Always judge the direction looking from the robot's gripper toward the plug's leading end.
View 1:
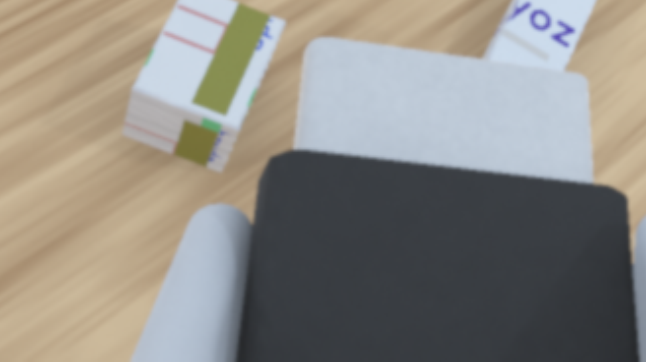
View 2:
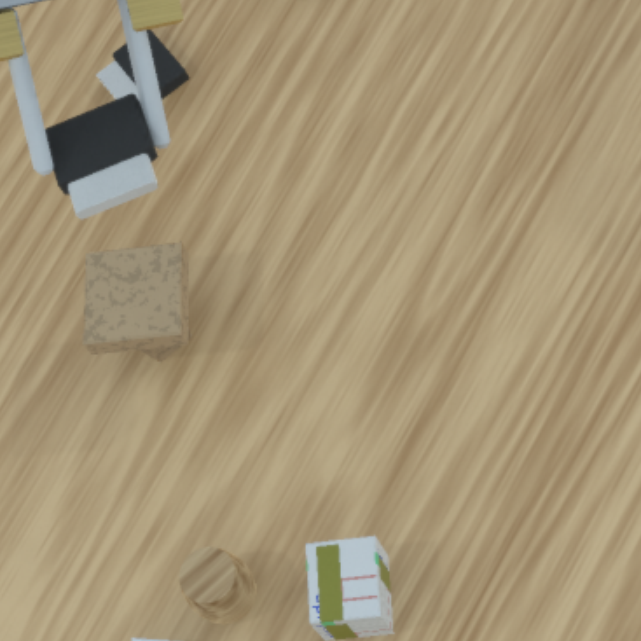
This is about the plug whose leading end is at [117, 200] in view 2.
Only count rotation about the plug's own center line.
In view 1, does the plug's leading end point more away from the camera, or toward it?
away
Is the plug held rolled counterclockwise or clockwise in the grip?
clockwise
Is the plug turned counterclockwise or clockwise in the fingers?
clockwise
